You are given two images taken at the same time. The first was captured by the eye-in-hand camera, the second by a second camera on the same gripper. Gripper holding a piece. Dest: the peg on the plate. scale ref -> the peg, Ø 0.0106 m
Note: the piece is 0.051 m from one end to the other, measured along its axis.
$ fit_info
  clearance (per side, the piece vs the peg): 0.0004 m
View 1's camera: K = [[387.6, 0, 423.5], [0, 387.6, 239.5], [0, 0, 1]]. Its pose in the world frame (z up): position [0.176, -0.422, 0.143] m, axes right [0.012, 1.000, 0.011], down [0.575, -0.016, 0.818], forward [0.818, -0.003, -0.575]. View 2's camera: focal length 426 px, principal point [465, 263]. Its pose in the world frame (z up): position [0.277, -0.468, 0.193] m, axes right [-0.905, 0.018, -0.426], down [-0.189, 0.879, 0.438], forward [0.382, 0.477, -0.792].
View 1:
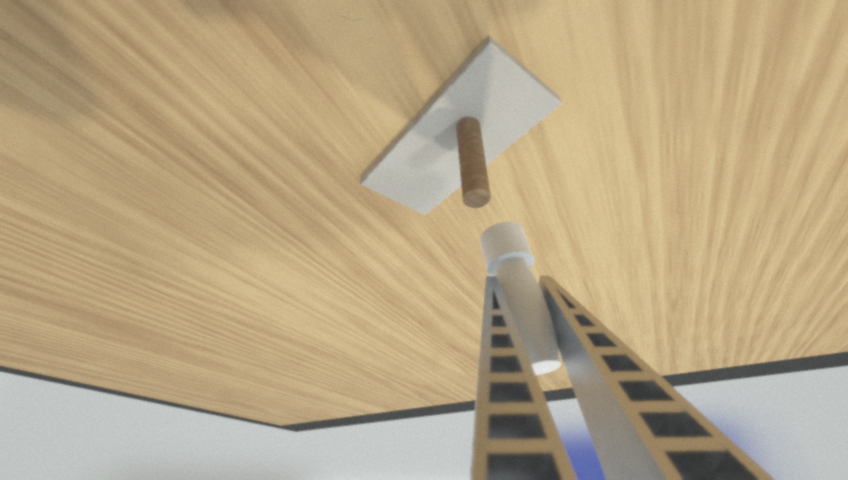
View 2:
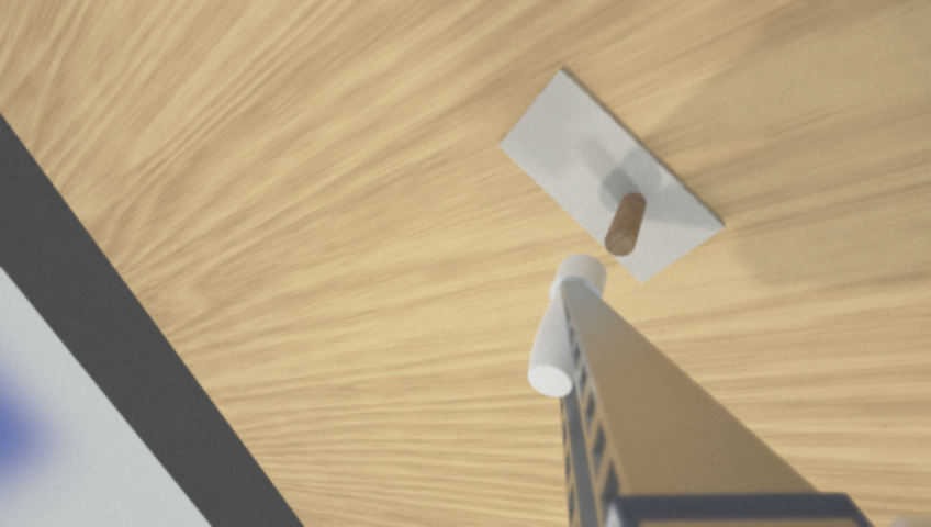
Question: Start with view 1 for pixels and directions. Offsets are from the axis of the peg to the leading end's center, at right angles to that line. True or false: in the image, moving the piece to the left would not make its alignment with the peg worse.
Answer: True
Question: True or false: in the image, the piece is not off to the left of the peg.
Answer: True
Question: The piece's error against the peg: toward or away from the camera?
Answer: Away
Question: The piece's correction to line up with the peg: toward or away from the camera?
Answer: Toward
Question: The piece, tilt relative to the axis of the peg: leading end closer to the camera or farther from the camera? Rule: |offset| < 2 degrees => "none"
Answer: none
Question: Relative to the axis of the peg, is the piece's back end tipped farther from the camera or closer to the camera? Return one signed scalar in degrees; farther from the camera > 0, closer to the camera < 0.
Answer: -1
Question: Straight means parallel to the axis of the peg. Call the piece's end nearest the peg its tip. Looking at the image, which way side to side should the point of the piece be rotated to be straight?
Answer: Right
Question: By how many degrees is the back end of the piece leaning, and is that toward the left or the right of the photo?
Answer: 6°, toward the right.
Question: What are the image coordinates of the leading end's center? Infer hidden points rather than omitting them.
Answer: [501, 235]
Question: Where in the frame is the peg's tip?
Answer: [477, 201]
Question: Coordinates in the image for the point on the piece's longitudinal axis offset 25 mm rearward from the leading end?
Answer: [518, 293]
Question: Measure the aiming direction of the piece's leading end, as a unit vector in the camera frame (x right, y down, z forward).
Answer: [-0.12, -0.78, 0.61]
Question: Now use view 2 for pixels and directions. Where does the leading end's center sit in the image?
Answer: [582, 273]
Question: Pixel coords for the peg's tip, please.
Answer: [619, 244]
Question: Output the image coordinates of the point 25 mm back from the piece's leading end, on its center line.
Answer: [568, 319]
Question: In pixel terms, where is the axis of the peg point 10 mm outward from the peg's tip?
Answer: [615, 256]
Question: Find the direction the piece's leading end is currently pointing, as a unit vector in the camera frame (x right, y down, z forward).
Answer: [0.38, -0.54, 0.75]
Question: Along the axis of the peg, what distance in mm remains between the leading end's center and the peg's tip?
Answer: 8.8 mm
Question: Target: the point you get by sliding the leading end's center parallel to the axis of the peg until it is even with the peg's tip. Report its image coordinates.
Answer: [587, 262]
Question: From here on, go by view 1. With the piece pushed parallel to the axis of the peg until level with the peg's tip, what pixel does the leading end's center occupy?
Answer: [498, 217]
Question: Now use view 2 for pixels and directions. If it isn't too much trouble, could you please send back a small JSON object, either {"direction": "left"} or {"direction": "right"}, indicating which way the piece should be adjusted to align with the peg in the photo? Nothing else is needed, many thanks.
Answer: {"direction": "right"}
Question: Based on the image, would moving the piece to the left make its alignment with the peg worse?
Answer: Yes
